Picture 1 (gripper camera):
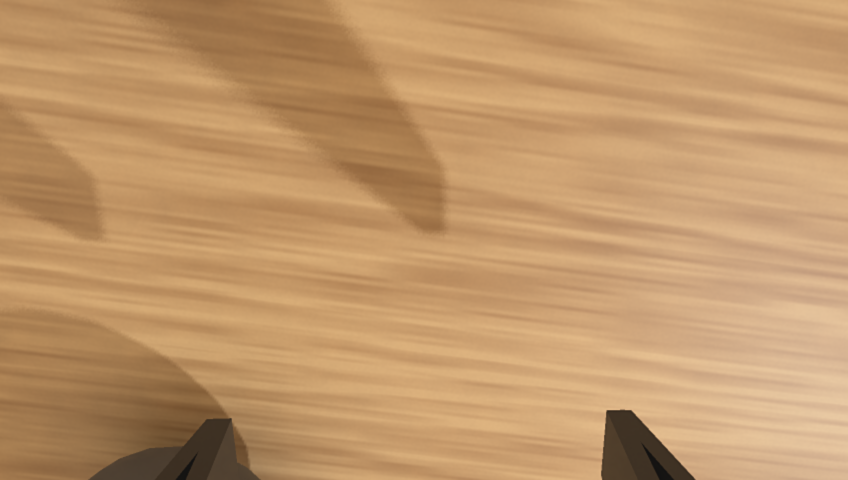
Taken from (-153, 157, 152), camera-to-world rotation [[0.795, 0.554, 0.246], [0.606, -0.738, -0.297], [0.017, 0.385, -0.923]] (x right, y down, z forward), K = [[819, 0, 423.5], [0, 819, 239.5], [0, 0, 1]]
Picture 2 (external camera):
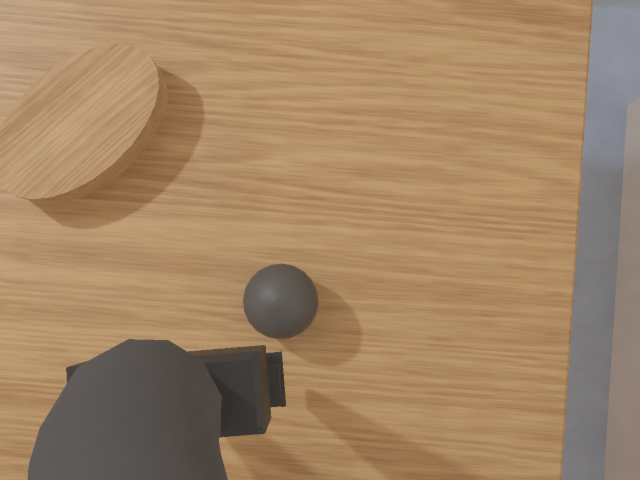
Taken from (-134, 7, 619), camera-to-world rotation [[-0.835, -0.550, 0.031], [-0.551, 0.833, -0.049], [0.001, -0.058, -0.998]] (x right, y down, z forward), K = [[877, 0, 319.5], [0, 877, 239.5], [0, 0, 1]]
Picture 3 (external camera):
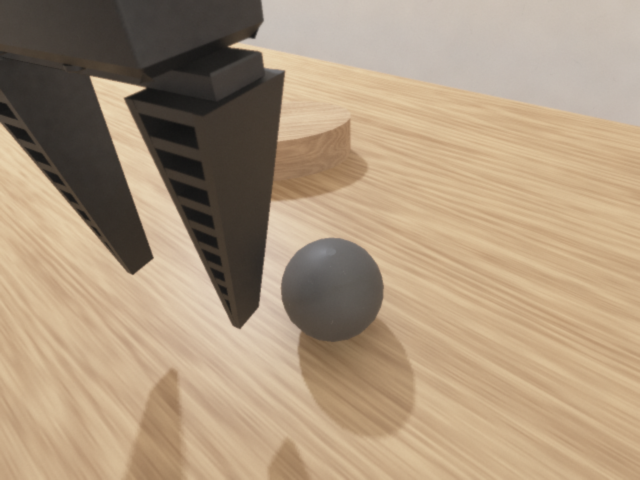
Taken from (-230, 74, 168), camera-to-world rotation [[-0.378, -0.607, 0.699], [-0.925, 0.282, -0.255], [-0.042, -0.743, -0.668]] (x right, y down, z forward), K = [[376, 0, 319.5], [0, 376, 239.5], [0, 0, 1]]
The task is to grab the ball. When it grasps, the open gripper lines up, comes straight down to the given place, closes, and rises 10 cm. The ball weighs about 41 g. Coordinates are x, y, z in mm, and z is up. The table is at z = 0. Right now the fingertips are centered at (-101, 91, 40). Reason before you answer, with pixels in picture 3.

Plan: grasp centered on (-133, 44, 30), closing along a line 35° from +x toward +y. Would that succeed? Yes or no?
Open fingertips: (259, 293) and (373, 352)
Their height above the table: 30 mm
Way in: clear.
The fingers overlap it by 14 mm from their tips.
They meet a corner or a slope.
That's too steep for friction to hold.
Answer: No
